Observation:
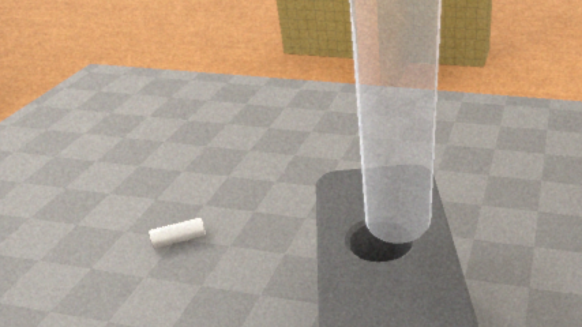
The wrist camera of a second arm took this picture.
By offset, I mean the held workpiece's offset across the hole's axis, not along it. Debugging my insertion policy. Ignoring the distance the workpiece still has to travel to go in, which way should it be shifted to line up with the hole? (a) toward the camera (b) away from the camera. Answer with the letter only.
b

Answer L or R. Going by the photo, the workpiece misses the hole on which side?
R

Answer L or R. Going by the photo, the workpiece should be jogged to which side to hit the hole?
L

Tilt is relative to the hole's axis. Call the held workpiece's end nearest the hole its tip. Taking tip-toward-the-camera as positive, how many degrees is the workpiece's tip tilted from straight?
-12 degrees

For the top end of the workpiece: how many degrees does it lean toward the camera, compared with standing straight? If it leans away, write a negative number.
+12°
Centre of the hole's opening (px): (380, 238)
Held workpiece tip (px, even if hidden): (398, 219)
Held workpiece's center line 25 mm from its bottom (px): (397, 177)
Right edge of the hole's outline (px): (413, 236)
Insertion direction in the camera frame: [0.03, 0.81, 0.59]
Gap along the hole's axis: 21.5 mm
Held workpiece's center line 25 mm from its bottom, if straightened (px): (396, 169)
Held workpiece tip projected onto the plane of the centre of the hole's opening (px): (399, 258)
